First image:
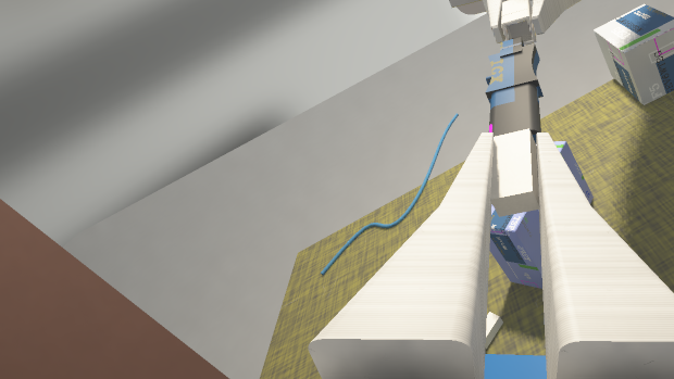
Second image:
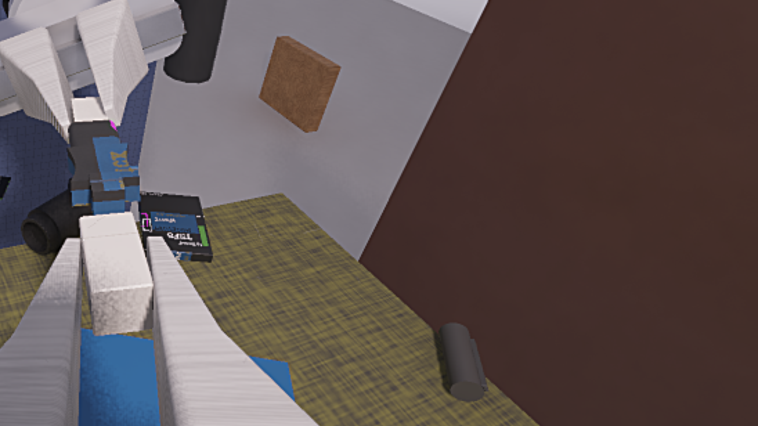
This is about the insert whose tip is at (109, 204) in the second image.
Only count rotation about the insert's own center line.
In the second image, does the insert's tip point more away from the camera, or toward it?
toward
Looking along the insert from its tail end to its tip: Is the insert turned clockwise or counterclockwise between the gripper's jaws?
counterclockwise
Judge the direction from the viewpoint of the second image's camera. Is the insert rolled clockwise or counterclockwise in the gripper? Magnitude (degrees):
17.1 degrees clockwise
